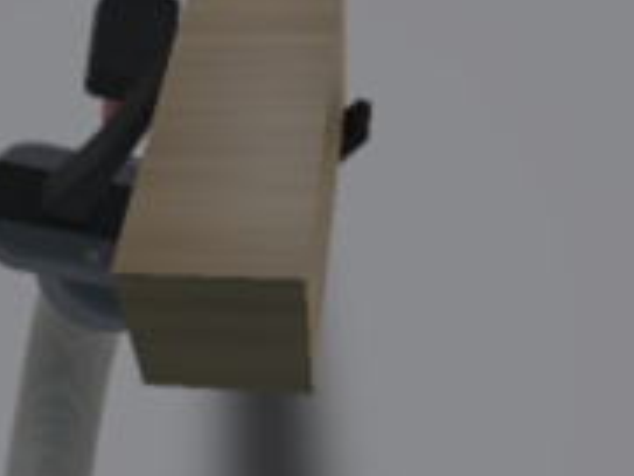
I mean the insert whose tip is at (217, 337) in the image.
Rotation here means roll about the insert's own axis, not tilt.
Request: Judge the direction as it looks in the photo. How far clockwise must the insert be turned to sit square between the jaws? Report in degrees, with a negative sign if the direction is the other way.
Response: 25

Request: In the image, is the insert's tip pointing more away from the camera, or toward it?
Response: Toward
